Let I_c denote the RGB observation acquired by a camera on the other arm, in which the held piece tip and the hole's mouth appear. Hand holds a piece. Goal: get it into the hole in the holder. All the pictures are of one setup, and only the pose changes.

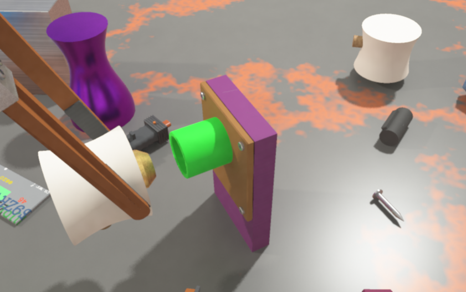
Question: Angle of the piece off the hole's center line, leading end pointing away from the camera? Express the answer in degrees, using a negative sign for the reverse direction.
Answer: 0

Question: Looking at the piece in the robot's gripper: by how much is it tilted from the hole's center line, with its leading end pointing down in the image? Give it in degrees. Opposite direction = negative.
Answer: 0

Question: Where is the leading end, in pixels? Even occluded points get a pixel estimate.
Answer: (151, 165)

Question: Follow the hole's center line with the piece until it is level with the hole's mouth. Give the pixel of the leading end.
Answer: (178, 155)

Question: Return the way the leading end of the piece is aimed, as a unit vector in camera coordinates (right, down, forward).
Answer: [0.89, -0.34, 0.30]

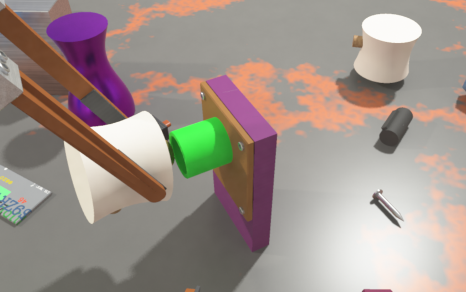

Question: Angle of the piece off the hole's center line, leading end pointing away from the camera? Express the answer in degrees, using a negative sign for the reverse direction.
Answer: 10

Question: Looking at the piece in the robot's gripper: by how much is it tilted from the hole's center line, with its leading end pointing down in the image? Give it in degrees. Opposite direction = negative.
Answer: 5

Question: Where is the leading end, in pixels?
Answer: (169, 152)

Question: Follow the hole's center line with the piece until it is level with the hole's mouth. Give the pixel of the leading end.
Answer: (174, 150)

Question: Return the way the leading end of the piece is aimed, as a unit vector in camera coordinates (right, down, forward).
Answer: [0.85, -0.24, 0.46]

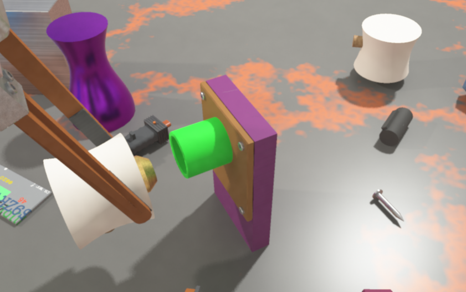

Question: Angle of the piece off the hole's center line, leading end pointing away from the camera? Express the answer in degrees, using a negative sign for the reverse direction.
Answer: 0

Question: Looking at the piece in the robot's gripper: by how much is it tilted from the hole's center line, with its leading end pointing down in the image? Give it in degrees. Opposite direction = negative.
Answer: -1

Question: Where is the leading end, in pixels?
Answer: (152, 170)

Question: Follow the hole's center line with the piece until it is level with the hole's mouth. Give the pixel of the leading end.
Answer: (177, 161)

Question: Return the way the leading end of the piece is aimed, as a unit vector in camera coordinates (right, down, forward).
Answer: [0.89, -0.36, 0.29]

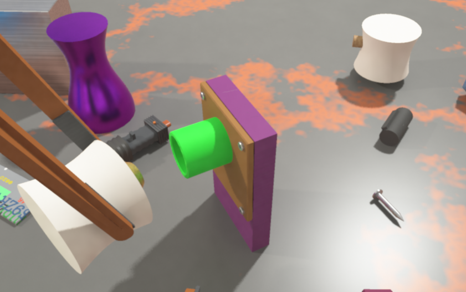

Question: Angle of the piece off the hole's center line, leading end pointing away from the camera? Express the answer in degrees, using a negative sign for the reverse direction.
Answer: 13

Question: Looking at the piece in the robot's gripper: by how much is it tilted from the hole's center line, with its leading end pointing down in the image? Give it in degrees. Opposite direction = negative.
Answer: -13

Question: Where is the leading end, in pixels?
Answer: (136, 173)

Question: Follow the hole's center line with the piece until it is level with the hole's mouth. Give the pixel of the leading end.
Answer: (180, 157)

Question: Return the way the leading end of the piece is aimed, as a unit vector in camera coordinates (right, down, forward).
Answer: [0.71, -0.52, 0.48]

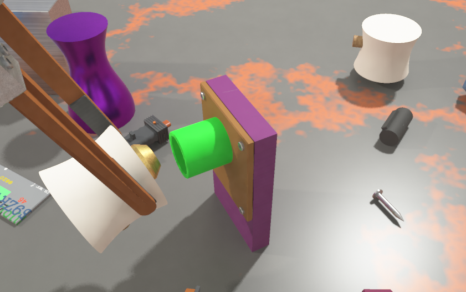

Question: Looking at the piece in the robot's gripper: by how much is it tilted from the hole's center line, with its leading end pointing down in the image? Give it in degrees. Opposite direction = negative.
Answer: -15

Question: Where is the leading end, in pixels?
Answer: (153, 155)

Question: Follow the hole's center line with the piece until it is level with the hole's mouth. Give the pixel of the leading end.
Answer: (176, 147)

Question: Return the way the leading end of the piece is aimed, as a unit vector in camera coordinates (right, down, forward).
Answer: [0.77, -0.58, 0.26]

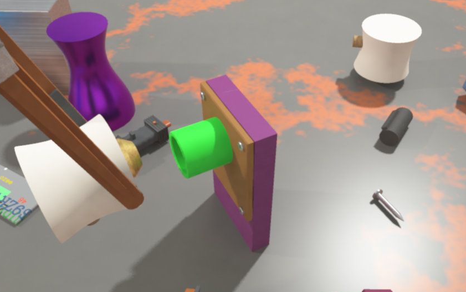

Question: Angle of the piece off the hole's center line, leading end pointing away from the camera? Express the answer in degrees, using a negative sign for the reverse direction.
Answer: 2

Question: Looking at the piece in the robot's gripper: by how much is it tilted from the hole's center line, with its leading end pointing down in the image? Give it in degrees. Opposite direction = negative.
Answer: -4

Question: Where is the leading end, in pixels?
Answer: (136, 153)

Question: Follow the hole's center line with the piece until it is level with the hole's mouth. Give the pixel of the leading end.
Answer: (176, 139)

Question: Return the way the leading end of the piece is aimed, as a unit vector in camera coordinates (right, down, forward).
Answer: [0.85, -0.41, 0.32]

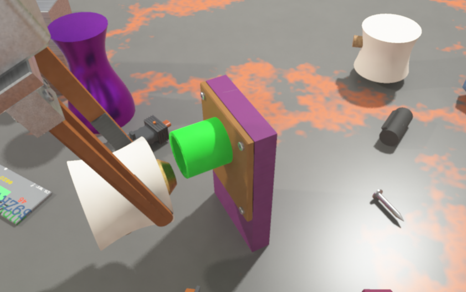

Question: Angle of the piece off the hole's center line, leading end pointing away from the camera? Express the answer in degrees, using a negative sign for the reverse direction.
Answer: 0

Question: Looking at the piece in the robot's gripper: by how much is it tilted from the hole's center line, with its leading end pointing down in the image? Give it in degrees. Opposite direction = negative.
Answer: 0

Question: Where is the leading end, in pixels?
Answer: (172, 173)

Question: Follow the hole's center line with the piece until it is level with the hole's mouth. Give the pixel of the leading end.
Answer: (180, 170)

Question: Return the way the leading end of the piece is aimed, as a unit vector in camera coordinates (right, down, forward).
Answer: [0.89, -0.34, 0.30]

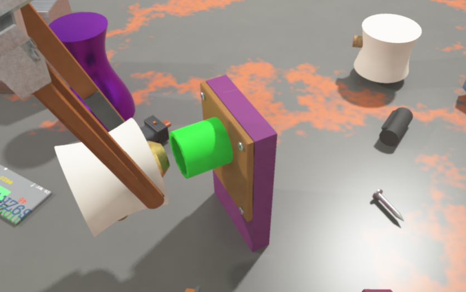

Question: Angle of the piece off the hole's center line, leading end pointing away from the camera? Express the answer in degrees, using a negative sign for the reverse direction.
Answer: 0

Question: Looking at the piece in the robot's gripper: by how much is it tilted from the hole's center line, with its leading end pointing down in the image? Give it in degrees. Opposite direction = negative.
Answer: -3

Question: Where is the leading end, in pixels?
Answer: (164, 155)

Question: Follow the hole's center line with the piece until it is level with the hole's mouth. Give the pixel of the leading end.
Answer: (175, 151)

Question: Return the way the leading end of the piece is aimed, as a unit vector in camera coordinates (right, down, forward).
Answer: [0.88, -0.38, 0.29]
